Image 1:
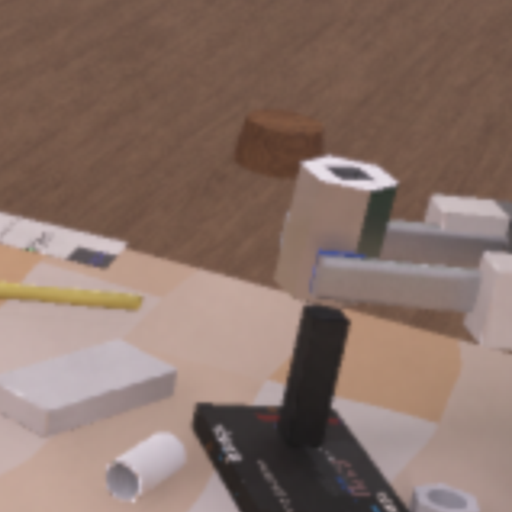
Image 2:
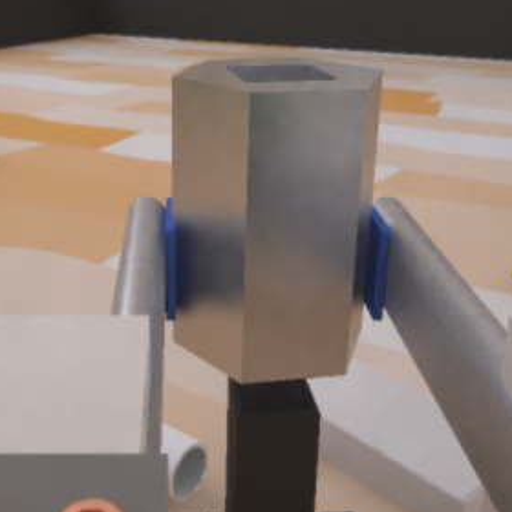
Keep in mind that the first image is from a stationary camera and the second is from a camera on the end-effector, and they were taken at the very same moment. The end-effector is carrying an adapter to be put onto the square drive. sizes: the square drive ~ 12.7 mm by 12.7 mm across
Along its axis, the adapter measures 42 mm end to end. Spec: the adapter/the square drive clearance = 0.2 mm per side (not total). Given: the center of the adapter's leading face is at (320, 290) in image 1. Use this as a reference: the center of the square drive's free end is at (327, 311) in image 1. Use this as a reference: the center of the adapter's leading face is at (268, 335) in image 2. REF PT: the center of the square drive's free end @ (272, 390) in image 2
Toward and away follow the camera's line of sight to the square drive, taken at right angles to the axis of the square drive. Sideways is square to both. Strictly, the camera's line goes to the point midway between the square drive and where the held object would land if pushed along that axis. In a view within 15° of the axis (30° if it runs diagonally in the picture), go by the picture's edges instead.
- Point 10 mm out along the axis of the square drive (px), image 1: (333, 284)
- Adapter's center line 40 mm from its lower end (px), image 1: (348, 177)
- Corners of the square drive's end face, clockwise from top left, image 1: (305, 303), (337, 305), (349, 319), (316, 317)
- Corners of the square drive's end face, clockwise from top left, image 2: (232, 373), (300, 371), (315, 409), (242, 412)
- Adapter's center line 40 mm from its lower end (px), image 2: (279, 84)
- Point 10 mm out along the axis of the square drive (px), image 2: (274, 332)
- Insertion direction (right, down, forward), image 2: [0.00, 0.96, 0.29]
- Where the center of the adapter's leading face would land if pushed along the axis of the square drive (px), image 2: (267, 377)
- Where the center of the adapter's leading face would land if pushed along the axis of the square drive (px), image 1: (316, 311)
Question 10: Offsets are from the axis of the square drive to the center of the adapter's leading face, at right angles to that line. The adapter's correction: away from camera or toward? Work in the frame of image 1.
Away from the camera.
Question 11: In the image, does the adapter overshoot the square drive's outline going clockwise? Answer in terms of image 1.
No.
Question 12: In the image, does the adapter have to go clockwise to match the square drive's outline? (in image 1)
Yes.
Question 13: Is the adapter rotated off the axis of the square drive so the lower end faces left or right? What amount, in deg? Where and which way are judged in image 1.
Left, 1.1°
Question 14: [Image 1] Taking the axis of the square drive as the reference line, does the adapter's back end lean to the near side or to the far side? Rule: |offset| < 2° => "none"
none
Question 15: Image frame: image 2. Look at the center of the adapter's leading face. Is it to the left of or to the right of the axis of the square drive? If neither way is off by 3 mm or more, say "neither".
neither
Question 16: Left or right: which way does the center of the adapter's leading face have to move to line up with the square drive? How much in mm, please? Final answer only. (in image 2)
Right, 1 mm
